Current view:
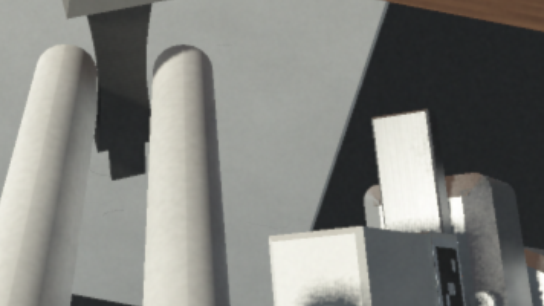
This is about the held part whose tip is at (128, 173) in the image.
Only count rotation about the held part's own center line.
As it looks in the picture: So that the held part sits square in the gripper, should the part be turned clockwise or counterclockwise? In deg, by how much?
Clockwise, 14.2 deg

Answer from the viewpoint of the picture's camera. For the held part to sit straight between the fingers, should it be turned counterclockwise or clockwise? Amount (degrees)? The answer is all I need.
Clockwise, 14.2 deg

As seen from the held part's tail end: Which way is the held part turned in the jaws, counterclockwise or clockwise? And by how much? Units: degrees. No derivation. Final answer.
Counterclockwise, 14.2 deg

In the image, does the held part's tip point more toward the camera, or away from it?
Away

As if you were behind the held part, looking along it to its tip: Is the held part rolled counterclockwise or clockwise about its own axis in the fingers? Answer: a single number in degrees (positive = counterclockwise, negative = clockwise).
+14.2
